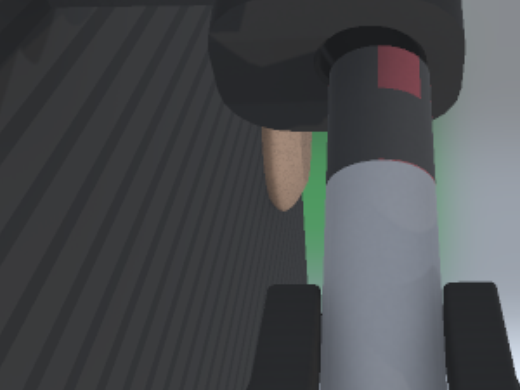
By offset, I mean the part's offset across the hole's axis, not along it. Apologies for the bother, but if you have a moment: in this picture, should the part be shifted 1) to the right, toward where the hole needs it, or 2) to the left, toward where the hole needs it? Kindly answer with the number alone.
2
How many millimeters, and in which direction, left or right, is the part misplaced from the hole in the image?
1 mm, right
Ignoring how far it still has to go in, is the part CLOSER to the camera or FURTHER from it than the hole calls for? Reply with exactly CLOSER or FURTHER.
FURTHER
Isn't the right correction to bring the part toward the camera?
Yes
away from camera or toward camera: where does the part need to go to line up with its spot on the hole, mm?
toward camera, 1 mm
